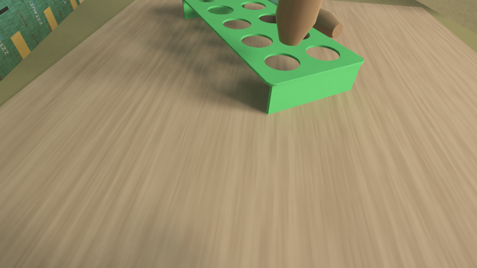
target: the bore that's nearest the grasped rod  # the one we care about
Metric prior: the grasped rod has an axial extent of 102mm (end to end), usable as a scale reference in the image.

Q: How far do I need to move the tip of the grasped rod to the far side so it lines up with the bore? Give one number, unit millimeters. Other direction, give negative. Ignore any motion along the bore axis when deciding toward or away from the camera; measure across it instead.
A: 4
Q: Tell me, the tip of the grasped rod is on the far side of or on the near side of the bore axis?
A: Near side
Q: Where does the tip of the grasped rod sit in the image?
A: (289, 40)
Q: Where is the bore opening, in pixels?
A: (282, 61)
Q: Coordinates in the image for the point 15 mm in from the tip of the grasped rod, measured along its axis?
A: (294, 19)
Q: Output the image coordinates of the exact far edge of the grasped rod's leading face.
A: (290, 36)
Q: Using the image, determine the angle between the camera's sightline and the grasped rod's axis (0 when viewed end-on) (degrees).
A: 65
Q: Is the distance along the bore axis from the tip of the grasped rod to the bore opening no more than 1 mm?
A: No
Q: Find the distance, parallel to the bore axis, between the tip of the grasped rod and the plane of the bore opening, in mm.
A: 19 mm
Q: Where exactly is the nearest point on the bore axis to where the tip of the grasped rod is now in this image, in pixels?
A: (286, 37)
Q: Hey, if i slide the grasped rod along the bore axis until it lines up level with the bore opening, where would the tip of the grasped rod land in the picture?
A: (285, 64)
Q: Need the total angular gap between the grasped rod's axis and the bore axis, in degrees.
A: 4
